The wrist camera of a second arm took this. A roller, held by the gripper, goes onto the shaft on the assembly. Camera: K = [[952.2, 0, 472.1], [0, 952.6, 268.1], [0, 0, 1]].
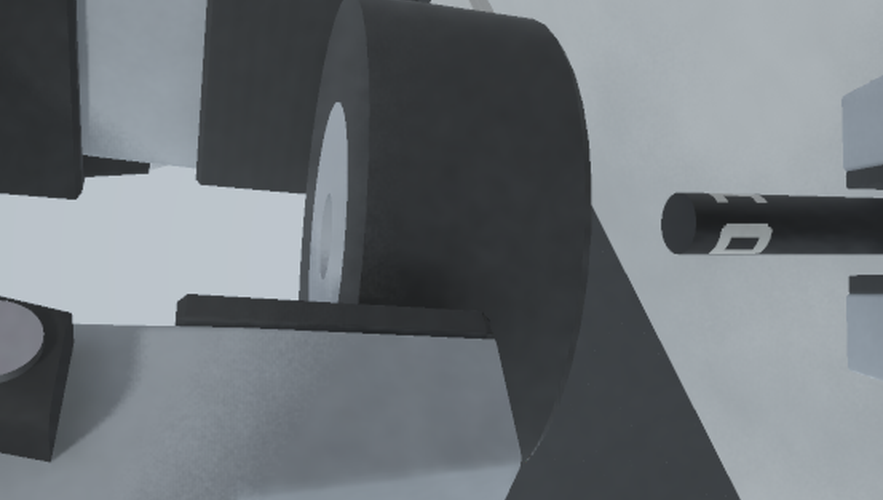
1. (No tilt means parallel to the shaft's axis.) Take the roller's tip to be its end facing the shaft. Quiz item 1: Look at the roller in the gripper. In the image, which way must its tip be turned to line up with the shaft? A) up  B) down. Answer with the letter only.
A
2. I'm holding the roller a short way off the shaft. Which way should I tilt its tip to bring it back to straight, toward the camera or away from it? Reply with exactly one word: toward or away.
away
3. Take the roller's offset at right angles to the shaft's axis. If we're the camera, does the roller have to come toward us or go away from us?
away from us
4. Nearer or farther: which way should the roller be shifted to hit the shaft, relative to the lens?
Farther
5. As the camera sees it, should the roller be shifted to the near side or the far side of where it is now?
the far side
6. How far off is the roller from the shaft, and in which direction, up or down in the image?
2.5 mm down
